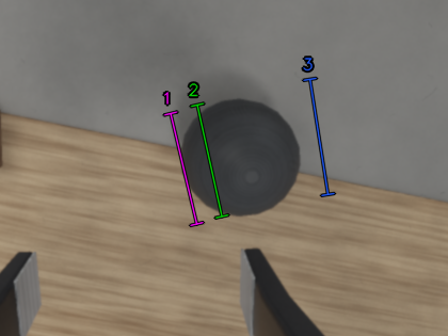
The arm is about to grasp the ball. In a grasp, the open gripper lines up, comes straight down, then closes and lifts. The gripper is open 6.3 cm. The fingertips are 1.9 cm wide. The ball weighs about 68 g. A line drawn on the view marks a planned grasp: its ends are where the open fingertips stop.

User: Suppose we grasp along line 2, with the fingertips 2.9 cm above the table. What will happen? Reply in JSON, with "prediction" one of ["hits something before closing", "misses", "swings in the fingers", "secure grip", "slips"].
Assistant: {"prediction": "secure grip"}
